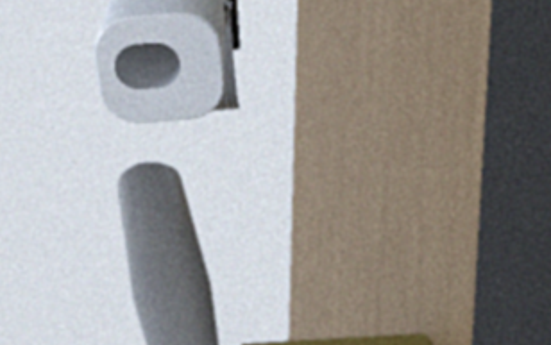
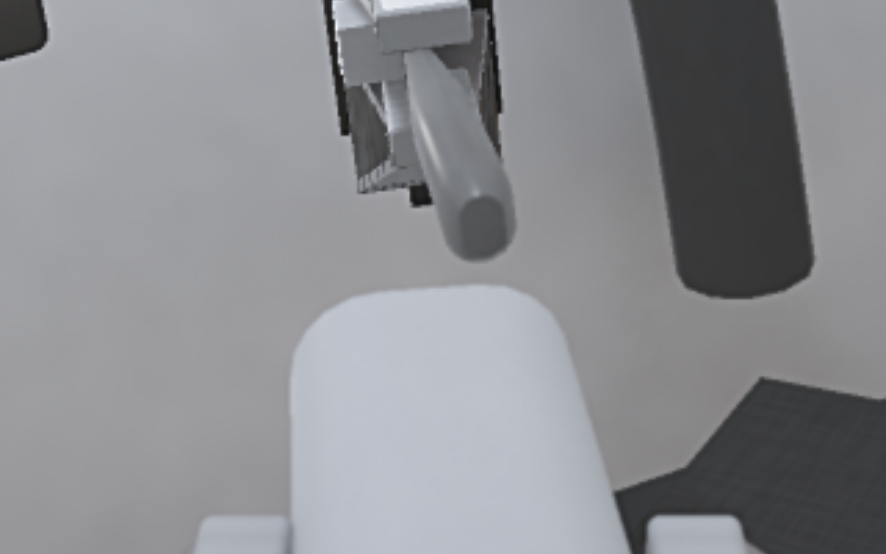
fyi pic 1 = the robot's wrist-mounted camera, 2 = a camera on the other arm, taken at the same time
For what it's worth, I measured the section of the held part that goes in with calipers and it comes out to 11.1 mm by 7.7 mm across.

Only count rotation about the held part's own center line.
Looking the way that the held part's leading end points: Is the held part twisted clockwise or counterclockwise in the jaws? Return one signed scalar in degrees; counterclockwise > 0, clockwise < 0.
0.2
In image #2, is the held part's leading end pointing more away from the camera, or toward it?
Toward
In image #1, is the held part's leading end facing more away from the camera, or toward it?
Away
